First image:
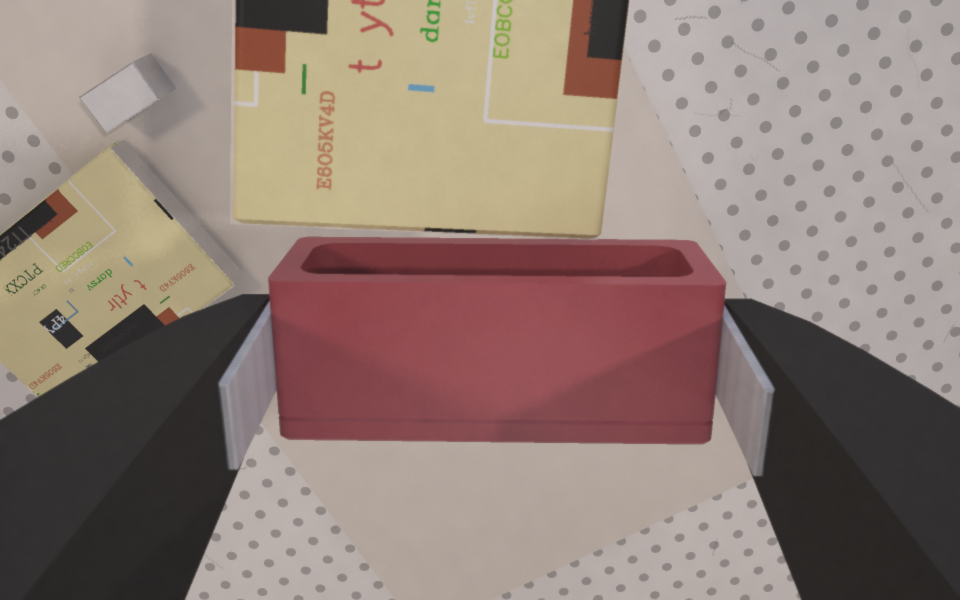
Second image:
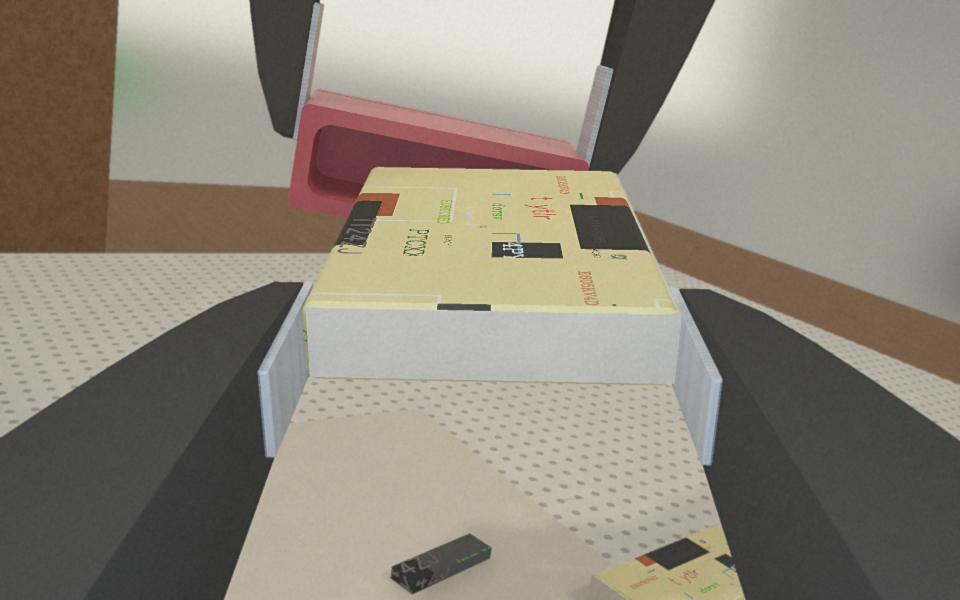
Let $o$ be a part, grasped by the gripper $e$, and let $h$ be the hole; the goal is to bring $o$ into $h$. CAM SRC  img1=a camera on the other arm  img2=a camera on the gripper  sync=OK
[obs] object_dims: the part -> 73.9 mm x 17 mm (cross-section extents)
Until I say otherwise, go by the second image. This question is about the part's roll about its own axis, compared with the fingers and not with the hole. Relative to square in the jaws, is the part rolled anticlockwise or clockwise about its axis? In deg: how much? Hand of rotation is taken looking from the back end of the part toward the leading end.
0 deg

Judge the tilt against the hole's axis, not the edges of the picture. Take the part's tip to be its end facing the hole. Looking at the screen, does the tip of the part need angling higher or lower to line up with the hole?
Lower

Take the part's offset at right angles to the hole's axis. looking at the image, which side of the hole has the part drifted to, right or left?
right

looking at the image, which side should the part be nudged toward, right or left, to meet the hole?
left

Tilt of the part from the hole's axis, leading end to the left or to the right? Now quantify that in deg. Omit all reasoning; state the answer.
right, 5 deg

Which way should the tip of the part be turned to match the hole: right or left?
Left

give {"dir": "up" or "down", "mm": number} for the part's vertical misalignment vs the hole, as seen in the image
{"dir": "down", "mm": 2.1}

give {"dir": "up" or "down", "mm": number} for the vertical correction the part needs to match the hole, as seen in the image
{"dir": "up", "mm": 2.1}

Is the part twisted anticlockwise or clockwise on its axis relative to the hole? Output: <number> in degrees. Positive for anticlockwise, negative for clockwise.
12

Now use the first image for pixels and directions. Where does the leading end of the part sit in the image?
(419, 224)

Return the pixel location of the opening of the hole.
(496, 258)

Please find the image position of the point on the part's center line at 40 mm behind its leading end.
(432, 21)

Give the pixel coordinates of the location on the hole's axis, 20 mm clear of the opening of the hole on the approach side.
(497, 164)

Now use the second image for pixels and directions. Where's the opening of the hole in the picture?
(439, 183)

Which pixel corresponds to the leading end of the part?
(492, 195)

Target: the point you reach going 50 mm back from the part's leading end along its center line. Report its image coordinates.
(491, 251)

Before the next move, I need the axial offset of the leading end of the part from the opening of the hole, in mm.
7.6 mm

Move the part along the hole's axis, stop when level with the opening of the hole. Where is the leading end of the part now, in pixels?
(490, 189)

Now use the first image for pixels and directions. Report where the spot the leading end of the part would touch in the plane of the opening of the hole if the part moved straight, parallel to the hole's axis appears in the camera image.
(420, 260)

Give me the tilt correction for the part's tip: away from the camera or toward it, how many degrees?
Away from the camera, 3°
